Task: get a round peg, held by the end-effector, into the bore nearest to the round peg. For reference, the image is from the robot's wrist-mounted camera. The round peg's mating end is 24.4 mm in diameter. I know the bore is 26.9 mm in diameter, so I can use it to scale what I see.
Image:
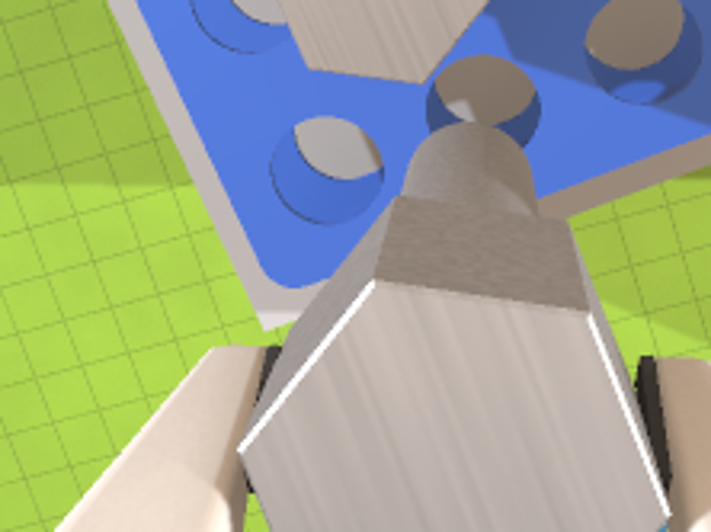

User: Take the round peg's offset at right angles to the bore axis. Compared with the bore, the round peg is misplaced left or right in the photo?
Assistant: Left

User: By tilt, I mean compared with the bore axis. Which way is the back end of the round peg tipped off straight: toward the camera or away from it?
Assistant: The back end is tipped toward the camera.
